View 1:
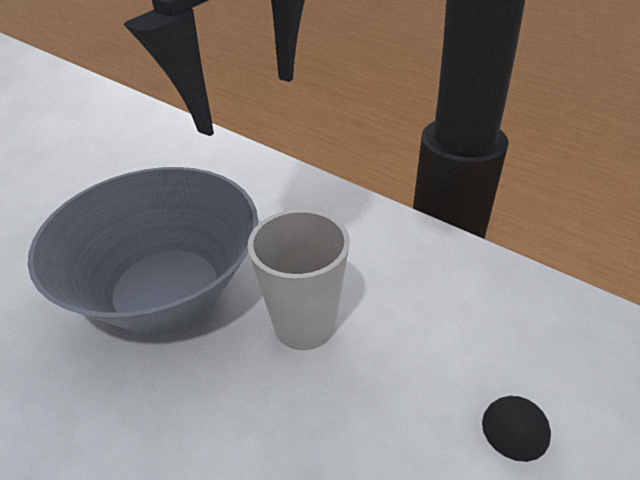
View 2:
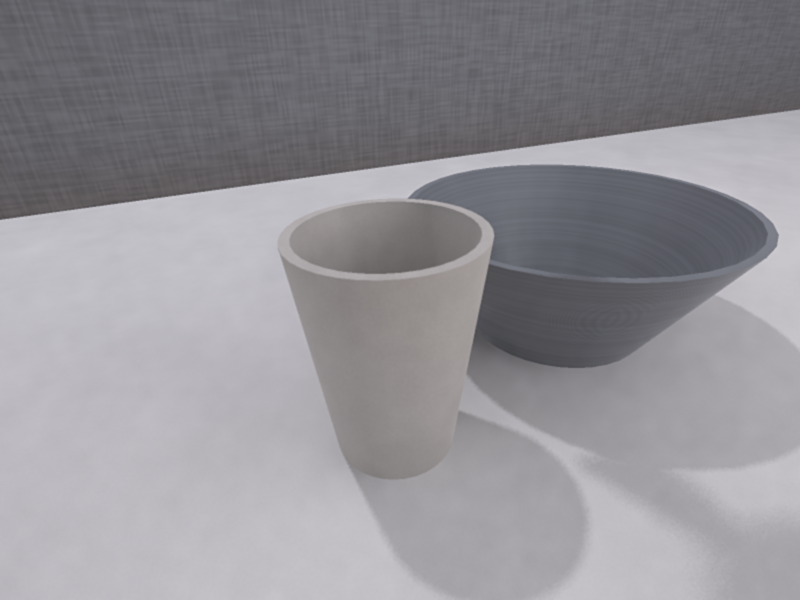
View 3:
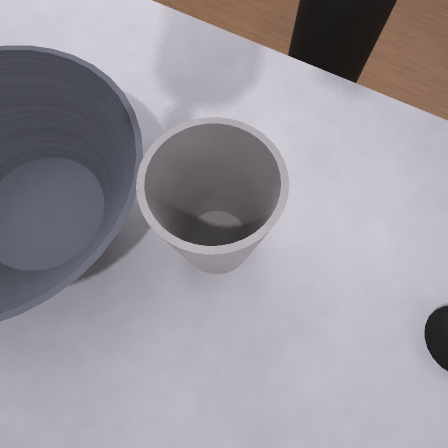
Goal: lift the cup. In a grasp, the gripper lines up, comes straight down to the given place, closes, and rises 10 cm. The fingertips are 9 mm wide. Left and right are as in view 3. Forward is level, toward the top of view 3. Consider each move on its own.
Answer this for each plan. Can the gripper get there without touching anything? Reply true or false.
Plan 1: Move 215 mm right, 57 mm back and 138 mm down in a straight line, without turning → true
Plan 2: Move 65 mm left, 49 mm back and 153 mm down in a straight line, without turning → false
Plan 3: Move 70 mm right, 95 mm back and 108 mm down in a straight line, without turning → true
